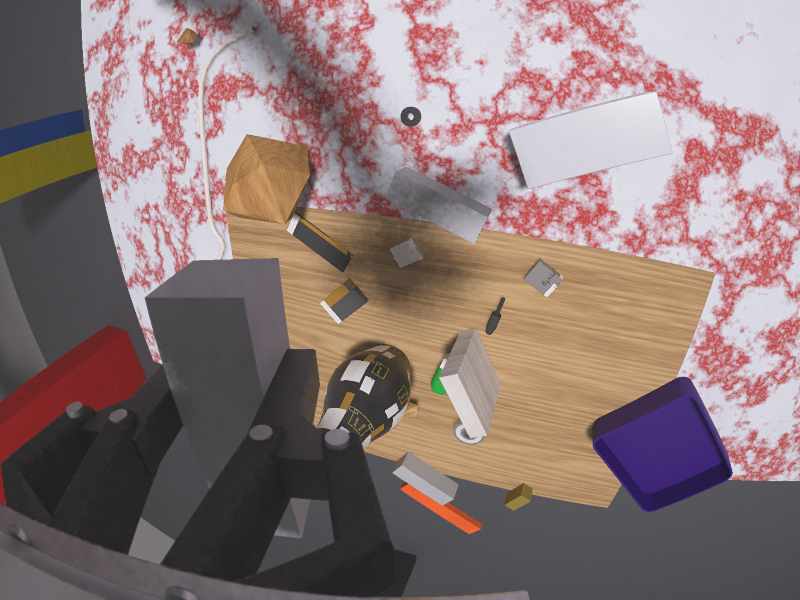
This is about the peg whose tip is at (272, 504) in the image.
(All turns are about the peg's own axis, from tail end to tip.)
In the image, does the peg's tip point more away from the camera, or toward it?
away
